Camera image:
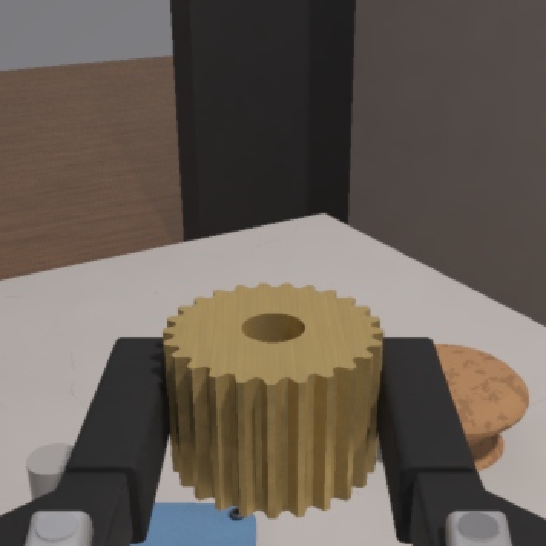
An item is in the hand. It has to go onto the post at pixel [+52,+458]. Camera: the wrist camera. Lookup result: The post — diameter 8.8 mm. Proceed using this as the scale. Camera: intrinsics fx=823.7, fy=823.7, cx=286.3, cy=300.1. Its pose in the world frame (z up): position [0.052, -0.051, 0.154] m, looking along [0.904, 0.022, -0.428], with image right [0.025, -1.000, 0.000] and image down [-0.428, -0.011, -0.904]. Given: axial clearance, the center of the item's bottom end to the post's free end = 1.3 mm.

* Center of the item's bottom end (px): x=274, y=451
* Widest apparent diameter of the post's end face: 55 px
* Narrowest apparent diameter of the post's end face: 30 px
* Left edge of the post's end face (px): x=25, y=461
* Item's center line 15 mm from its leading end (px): x=273, y=373
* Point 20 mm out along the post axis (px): x=37, y=354
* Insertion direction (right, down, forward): [0.00, 0.90, 0.43]
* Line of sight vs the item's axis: 54°
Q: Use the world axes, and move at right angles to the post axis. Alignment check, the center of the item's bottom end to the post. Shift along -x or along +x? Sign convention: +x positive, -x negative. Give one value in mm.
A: -1.2
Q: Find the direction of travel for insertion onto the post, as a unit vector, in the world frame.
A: [0.00, 0.00, -1.00]
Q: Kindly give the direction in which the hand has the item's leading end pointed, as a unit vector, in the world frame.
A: [0.00, 0.00, -1.00]
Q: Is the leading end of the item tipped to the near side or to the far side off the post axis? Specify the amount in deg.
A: 0°
